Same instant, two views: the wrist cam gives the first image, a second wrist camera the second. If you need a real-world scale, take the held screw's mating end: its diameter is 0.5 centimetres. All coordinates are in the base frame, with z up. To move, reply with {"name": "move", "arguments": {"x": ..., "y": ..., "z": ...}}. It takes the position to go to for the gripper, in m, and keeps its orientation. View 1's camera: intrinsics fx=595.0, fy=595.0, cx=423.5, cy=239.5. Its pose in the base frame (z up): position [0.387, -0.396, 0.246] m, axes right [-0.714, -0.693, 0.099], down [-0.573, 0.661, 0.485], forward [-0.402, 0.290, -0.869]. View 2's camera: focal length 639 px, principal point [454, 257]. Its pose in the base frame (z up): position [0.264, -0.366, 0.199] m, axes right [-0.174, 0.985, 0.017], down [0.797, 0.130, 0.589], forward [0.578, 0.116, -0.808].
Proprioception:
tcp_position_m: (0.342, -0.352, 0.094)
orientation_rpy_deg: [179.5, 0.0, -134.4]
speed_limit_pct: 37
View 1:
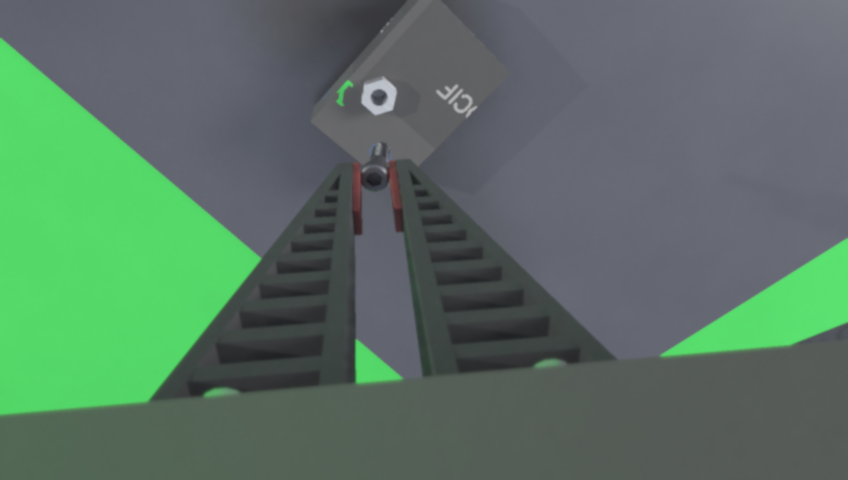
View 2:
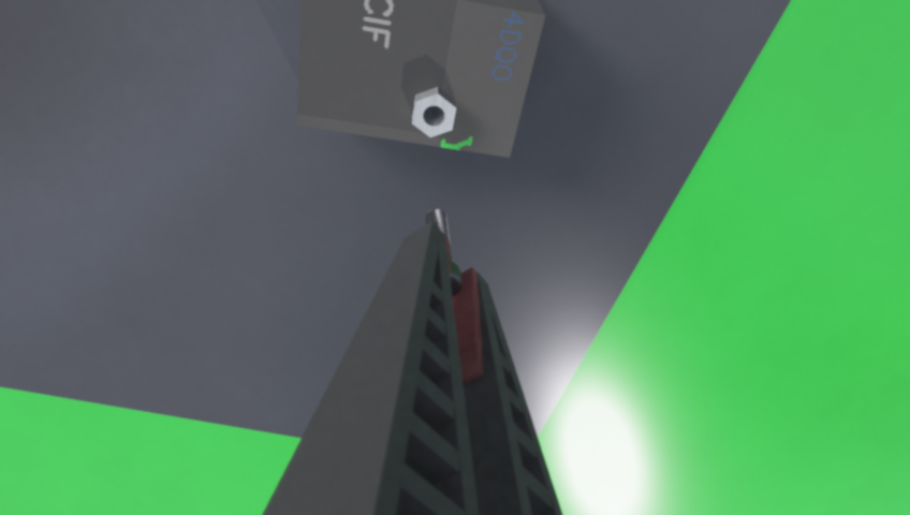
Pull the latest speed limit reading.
37%
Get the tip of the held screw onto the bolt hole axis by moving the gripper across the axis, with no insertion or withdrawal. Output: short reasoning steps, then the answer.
Now at (0.342, -0.352, 0.094)
Move by (0.000, -0.001, 0.000)
x: 0.342 + 0.000 = 0.342
y: -0.352 - 0.001 = -0.353
z: 0.094 + 0.000 = 0.094
Answer: {"name": "move", "arguments": {"x": 0.342, "y": -0.353, "z": 0.094}}
